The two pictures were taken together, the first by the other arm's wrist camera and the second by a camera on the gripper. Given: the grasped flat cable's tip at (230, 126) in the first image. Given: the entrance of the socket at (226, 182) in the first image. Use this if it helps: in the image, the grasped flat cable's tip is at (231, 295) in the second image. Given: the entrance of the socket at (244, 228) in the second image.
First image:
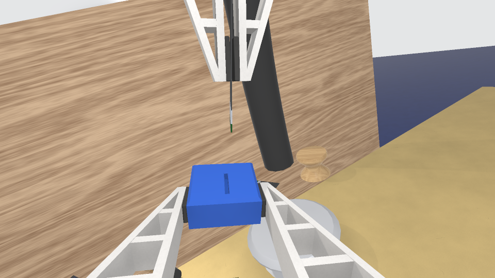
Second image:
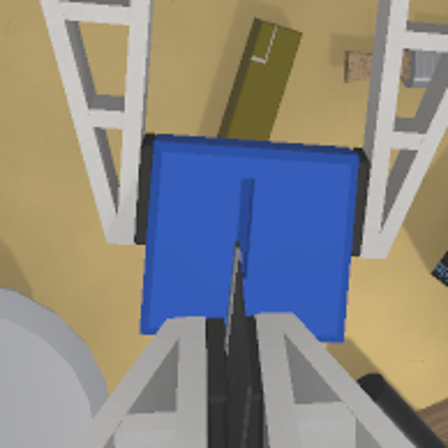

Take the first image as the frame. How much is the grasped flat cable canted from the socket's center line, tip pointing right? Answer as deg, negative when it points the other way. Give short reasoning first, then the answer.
Tip at (230, 126)
30 mm back along its center line: (230, 58)
If it were straight, that would be at (230, 58)
The difference has a component of 0.2 px right
At about 2.46 px/mm, that's 0.2 / 2.46 = 0.1 mm
Its tail end leans asin(0.1 / 30) = 0° that way
Answer: 0
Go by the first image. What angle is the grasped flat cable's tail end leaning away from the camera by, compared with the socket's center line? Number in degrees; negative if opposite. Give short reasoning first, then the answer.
If it were straight, the grasped flat cable would be seen about 66° from end-on
It's seen about 69° from end-on
Its tail end leans 69 - 66 = 3° away from the camera, so its tip points toward the camera
Answer: +3
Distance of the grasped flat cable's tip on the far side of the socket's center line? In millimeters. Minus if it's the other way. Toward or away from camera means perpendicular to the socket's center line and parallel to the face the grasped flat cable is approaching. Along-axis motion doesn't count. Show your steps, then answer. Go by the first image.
Tip at (230, 126), socket at (226, 182)
Gap along the axis ≈ 29.3 mm
Pushed straight in, it lands at (231, 177)
Its miss has a component of 5.2 px away from the camera
Scale that way ≈ 1.19 px/mm
Offset = 5.2 / 1.19 = 4.4 mm
Answer: +4.4
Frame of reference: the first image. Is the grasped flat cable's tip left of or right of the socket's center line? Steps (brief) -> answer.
Tip at (230, 126), socket at (226, 182)
Gap along the axis ≈ 29.3 mm
Pushed straight in, it lands at (231, 177)
Its miss has a component of 4.4 px right
Scale that way ≈ 1.95 px/mm
Offset = 4.4 / 1.95 = 2.3 mm
Answer: Right
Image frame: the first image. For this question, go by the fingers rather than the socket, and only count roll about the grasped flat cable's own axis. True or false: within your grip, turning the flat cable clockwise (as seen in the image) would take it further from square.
True
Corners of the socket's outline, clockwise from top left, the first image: (224, 173), (227, 173), (229, 193), (225, 193)
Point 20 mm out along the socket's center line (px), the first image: (226, 148)
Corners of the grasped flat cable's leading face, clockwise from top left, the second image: (235, 241), (239, 241), (227, 349), (223, 348)
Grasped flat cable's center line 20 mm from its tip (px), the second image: (233, 343)
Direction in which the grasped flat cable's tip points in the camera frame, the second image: [-0.12, -0.09, 0.99]
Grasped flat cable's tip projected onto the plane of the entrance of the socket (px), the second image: (227, 253)
